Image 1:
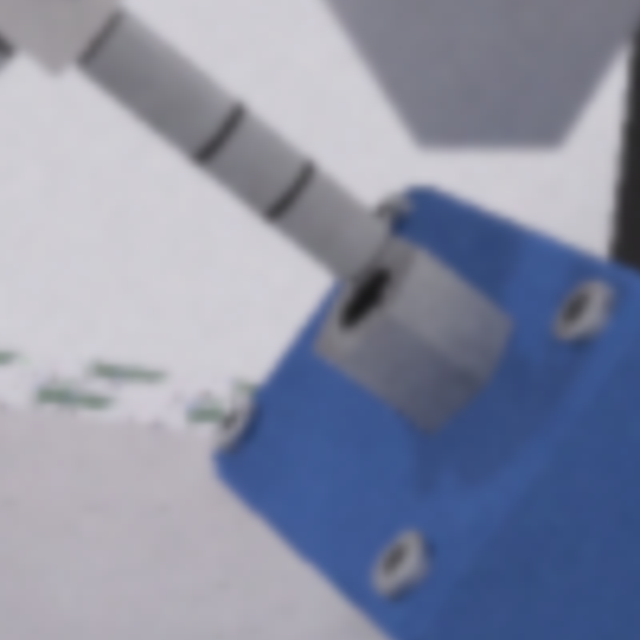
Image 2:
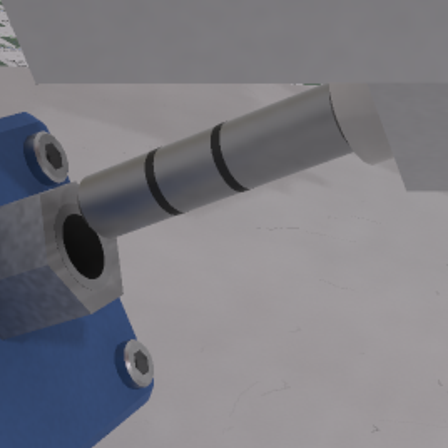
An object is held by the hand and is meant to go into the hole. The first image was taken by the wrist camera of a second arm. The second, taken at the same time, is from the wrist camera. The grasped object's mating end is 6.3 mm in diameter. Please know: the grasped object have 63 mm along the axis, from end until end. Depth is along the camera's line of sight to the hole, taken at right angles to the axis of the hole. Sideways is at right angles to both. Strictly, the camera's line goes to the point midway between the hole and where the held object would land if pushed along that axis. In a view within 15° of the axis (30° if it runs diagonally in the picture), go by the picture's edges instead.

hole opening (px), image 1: (365, 299)
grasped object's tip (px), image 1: (372, 259)
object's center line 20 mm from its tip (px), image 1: (187, 109)
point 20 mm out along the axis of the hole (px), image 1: (180, 160)
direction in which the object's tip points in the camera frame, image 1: [0.74, 0.59, 0.32]
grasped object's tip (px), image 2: (93, 209)
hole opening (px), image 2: (83, 246)
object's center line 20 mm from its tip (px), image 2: (262, 146)
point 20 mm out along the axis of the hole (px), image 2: (261, 190)
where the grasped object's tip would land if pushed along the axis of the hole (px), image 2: (77, 215)
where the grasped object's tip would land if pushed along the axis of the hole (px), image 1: (390, 273)
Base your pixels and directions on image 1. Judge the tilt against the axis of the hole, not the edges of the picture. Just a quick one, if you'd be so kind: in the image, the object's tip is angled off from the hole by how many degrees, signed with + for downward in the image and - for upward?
+2°
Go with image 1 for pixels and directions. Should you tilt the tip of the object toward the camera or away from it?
away
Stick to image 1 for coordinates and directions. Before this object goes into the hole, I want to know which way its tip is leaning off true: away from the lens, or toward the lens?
Toward the lens
